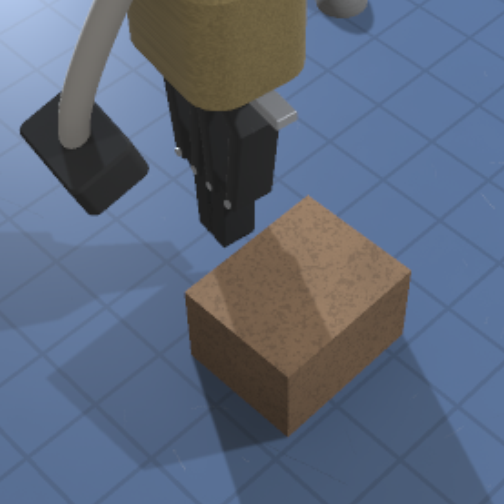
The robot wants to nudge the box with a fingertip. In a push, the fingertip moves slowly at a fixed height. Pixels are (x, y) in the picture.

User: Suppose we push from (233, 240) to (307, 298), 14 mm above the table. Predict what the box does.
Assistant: It slides, and turns clockwise by about 25° (seen from above).
